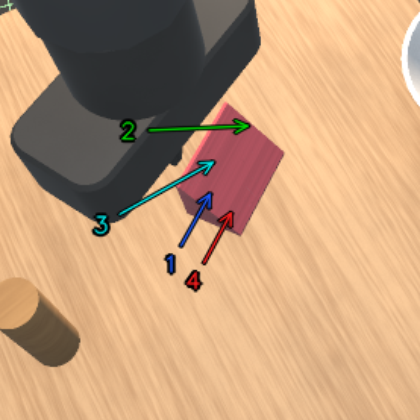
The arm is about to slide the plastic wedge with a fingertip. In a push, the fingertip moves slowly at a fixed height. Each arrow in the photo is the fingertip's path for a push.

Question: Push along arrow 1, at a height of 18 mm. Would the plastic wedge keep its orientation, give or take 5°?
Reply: Yes
